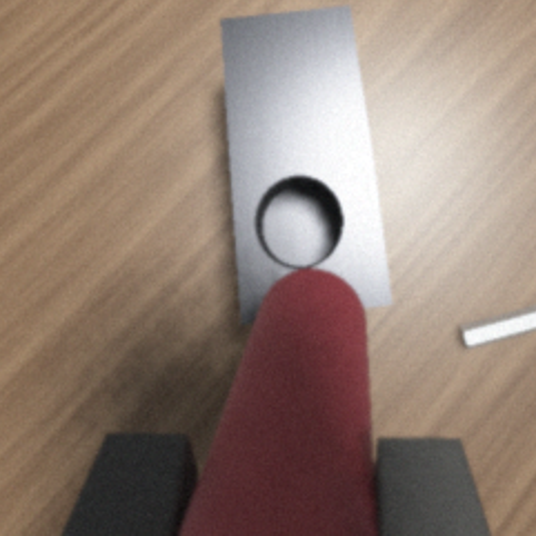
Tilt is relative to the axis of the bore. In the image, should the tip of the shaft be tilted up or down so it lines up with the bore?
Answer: down
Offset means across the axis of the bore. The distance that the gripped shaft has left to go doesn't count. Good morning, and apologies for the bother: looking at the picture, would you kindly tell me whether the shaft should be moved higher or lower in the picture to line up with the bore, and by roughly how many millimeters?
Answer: Higher, by 20.8 mm
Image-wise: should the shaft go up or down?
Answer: Up
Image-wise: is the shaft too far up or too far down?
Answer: Too far down
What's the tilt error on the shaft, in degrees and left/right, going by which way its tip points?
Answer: 3.8° right
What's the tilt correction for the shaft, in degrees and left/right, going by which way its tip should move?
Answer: 3.8° left
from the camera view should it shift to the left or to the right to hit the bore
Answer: to the left
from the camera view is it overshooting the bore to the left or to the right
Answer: to the right
